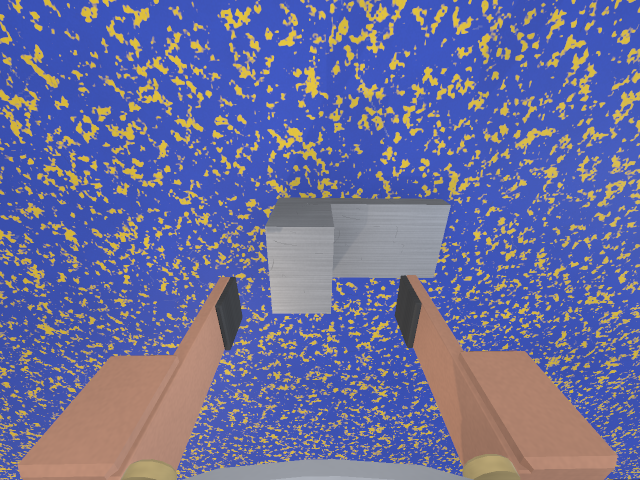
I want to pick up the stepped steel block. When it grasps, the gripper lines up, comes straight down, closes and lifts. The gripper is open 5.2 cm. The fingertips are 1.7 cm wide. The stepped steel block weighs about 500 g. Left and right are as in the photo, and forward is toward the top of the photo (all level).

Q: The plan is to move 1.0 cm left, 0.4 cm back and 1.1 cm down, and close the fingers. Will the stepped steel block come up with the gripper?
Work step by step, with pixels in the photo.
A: Open fingertips: (221, 287) and (359, 285)
Their height above the table: 4.6 cm
Way in: clear.
Between the pads: nothing. They close 0.8 cm short of it.
Answer: No
